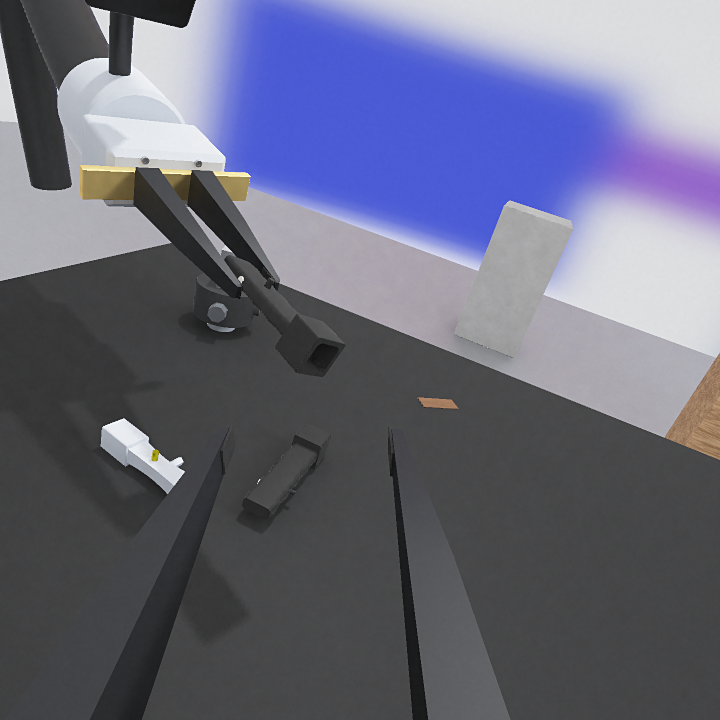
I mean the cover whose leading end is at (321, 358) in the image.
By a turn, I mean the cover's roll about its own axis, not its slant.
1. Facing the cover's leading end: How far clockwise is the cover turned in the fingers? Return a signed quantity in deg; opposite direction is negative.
+24
